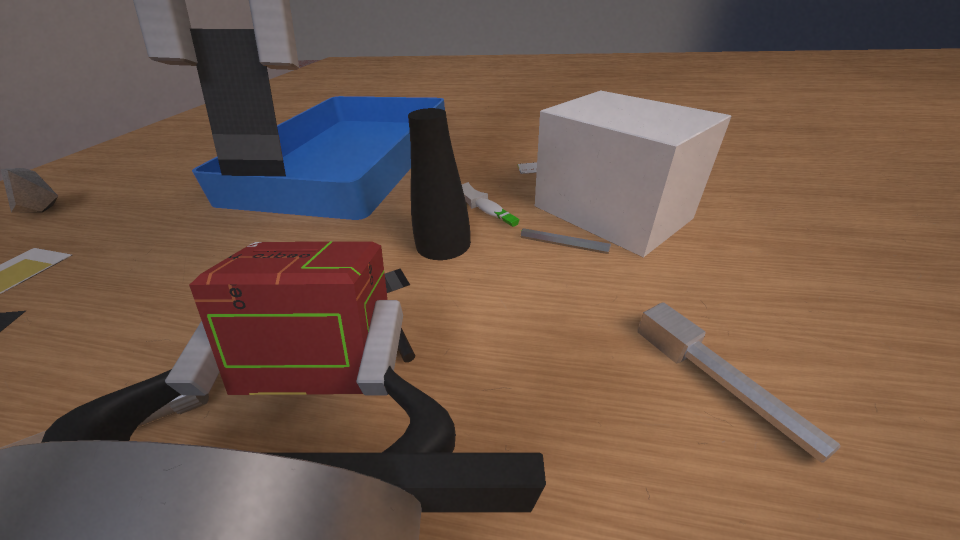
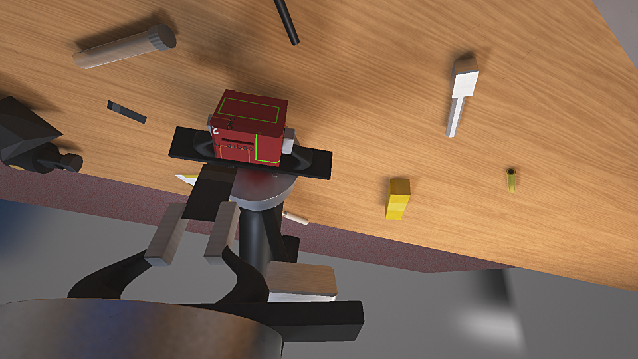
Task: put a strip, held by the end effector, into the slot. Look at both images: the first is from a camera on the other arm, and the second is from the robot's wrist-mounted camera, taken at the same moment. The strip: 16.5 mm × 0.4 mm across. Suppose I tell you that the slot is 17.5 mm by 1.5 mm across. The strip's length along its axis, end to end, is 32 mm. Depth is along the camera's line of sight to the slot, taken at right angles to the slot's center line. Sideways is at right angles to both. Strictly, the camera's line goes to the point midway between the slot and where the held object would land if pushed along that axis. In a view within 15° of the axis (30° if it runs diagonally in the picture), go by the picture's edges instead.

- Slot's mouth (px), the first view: [284, 250]
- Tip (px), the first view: [253, 175]
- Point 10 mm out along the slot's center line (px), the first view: [276, 215]
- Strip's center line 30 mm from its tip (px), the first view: [226, 40]
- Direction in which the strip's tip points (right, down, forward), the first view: [-0.01, 0.93, 0.36]
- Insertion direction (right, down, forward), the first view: [0.00, 0.92, 0.40]
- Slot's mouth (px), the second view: [237, 141]
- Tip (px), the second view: [221, 166]
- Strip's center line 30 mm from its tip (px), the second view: [202, 215]
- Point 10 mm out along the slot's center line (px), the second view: [233, 154]
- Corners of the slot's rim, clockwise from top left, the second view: [221, 138], [253, 143], [253, 145], [221, 140]
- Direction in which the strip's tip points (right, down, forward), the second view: [-0.01, -0.74, 0.68]
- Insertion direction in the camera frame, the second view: [0.01, -0.76, 0.65]
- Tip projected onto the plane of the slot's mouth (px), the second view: [230, 140]
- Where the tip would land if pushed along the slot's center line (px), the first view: [271, 250]
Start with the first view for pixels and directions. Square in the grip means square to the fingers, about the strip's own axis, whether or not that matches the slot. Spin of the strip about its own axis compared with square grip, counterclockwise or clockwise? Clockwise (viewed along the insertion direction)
Clockwise
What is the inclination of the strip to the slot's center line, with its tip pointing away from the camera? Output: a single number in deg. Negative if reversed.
-2
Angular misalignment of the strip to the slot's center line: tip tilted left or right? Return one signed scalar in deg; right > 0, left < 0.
-2
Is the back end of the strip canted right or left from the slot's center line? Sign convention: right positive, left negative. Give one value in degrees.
2
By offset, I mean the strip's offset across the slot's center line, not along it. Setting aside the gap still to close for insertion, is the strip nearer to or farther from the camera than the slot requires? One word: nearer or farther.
farther
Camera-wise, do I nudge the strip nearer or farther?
nearer
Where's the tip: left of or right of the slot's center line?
Left
